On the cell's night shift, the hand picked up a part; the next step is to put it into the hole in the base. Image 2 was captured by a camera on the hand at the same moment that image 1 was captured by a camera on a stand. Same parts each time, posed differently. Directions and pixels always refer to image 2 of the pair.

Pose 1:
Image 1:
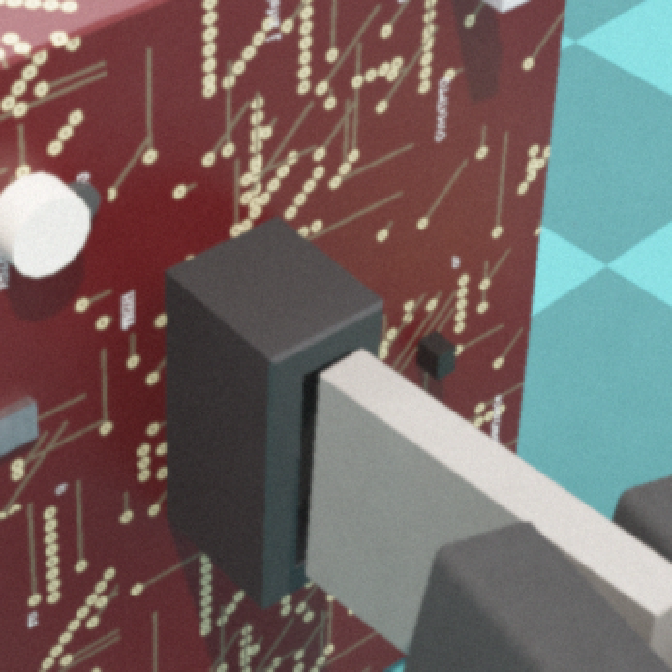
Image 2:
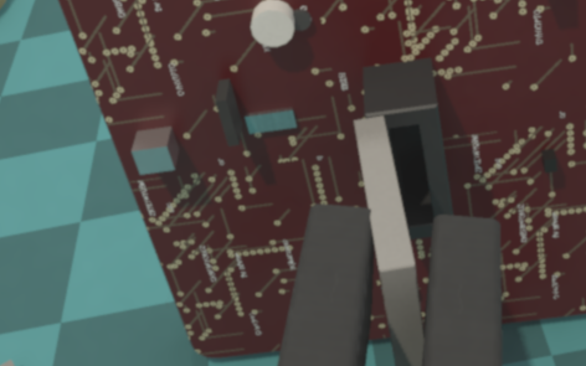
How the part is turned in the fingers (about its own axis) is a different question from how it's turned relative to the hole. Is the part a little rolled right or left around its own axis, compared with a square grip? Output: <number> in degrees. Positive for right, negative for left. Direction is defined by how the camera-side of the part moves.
-9

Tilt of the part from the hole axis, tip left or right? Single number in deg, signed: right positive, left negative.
-5

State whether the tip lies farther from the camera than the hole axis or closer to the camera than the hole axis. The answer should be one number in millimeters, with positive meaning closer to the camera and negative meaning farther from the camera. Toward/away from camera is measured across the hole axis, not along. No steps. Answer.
+8.0

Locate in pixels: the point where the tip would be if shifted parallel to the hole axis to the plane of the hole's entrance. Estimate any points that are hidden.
[375, 145]

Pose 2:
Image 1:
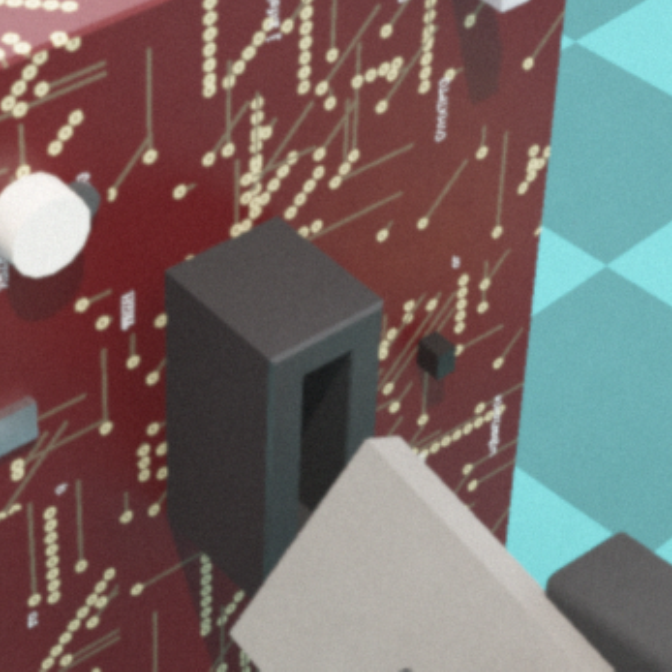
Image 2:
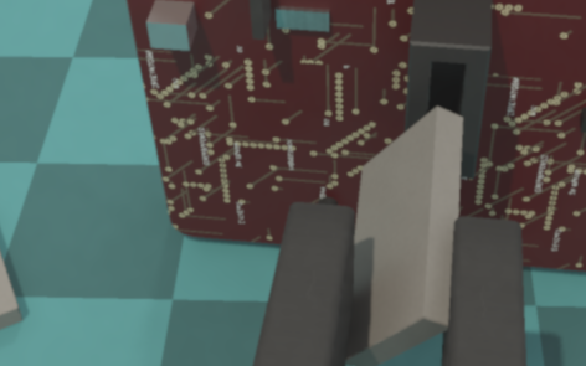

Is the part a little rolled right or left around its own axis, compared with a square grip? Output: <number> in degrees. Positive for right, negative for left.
+31

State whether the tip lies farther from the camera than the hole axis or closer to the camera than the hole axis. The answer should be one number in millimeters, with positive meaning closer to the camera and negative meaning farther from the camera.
-2.0

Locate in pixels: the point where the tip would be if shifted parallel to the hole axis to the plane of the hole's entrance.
[412, 122]

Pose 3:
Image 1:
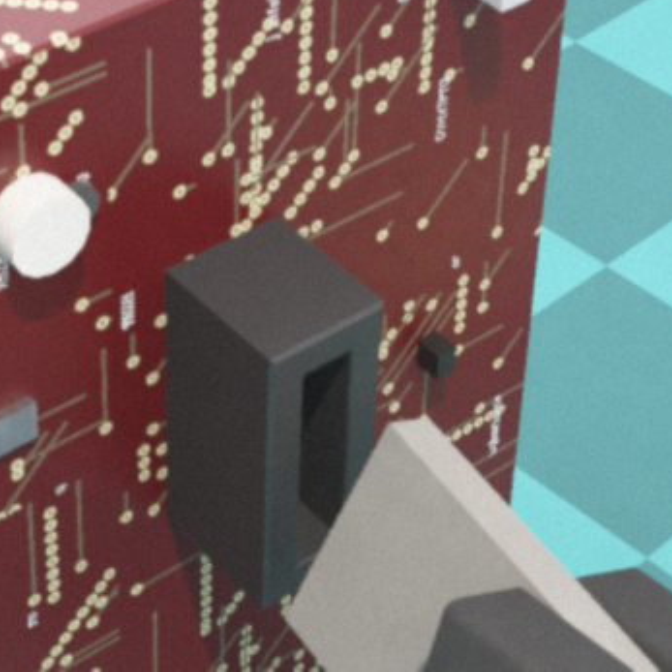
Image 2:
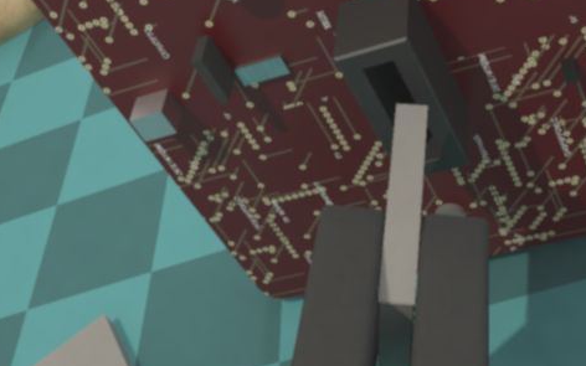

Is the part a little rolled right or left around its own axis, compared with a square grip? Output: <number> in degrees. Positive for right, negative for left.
0

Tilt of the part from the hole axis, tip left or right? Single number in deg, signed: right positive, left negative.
+2

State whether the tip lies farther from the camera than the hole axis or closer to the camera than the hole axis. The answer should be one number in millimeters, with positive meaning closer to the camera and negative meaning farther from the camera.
-3.1

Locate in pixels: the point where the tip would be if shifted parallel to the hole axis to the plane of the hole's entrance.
[410, 129]

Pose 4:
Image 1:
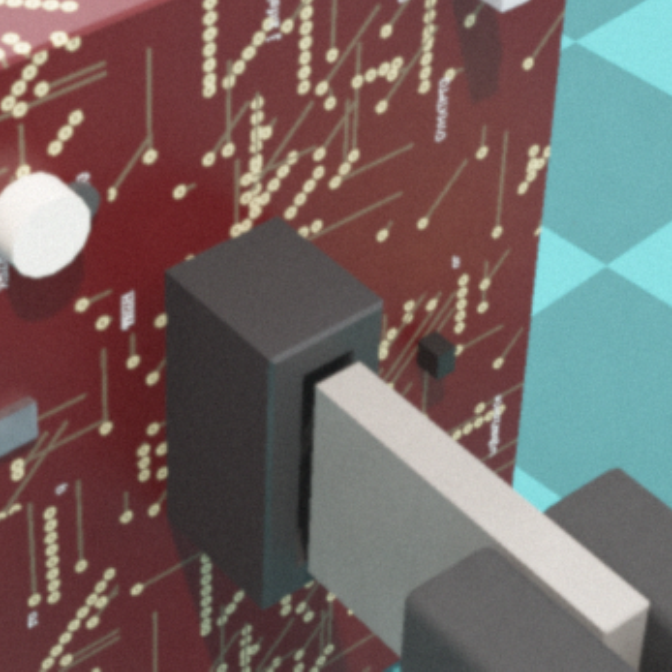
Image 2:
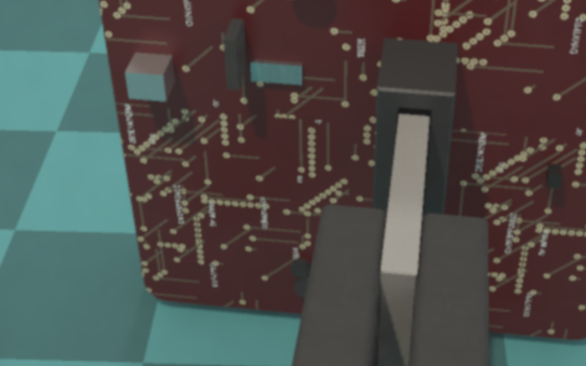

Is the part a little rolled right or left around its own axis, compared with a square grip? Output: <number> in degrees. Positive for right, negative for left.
0

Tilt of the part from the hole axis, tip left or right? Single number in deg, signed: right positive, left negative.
0

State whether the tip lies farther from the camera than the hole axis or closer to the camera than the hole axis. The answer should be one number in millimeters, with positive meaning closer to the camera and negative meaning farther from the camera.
0.0

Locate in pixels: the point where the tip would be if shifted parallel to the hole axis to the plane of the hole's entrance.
[411, 163]

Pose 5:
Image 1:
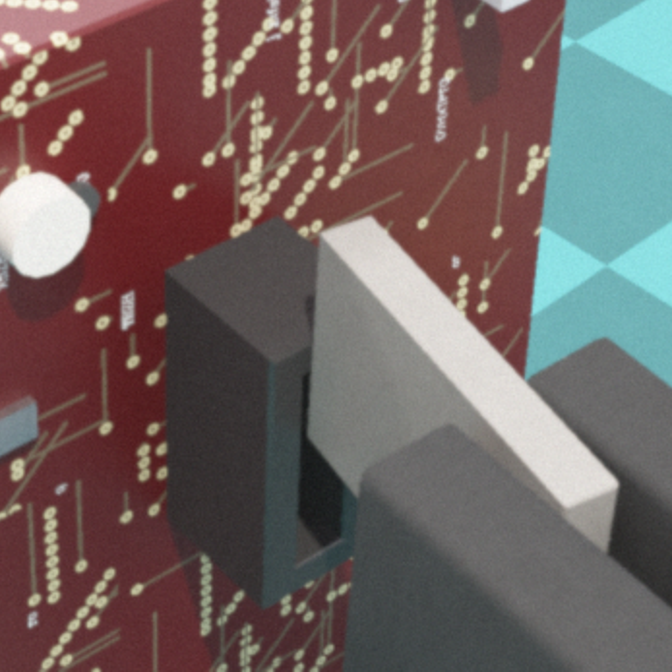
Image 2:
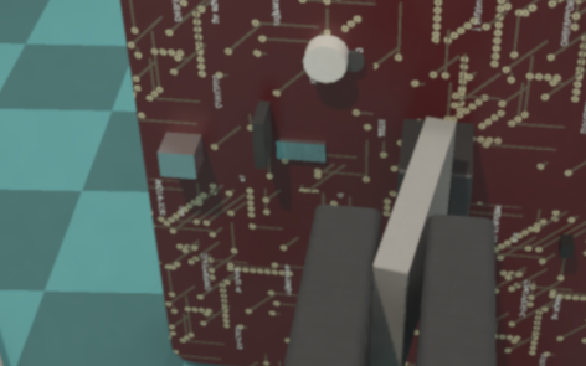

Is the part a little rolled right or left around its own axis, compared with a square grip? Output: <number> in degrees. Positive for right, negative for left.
0

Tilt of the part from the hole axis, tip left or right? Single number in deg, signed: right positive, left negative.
+9

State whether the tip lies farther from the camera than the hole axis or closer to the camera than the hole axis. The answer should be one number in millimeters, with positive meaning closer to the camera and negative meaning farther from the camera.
+16.0

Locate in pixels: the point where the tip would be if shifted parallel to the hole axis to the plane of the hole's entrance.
[437, 170]
